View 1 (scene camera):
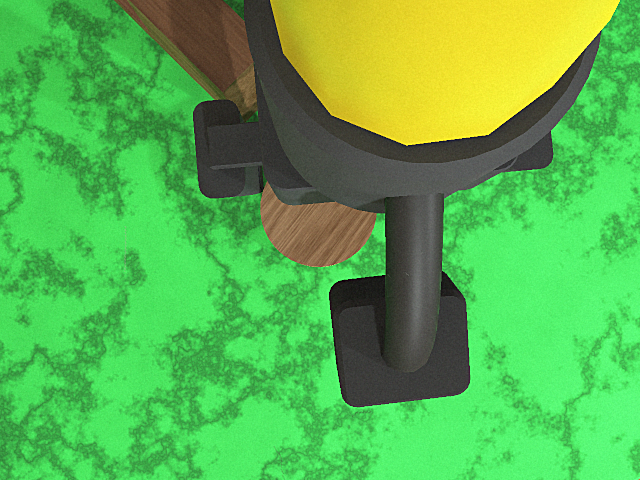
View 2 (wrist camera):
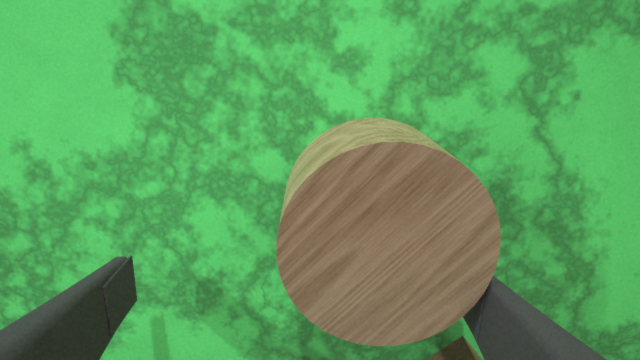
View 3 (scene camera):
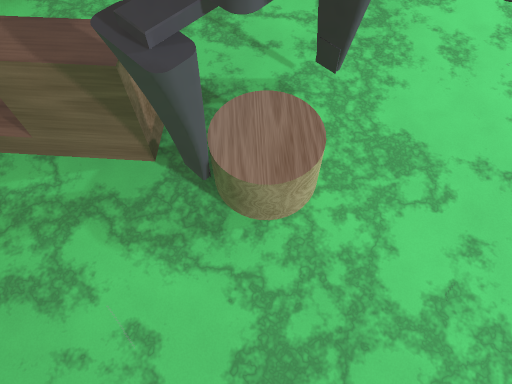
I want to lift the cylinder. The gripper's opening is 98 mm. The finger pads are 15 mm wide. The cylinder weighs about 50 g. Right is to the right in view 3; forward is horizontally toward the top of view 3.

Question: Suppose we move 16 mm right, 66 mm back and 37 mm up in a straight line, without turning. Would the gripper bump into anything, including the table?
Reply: No.
